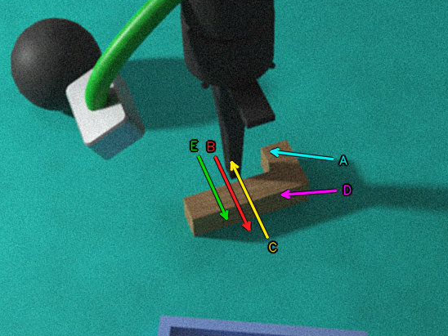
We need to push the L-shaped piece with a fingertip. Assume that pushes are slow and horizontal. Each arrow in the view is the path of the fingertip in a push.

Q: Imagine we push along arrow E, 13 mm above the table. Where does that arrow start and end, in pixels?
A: From [198, 156] to [226, 218]

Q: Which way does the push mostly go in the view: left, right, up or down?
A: down

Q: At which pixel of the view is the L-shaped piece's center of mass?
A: [253, 191]

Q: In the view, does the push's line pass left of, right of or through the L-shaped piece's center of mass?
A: Left of it

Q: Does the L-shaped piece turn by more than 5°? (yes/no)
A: yes
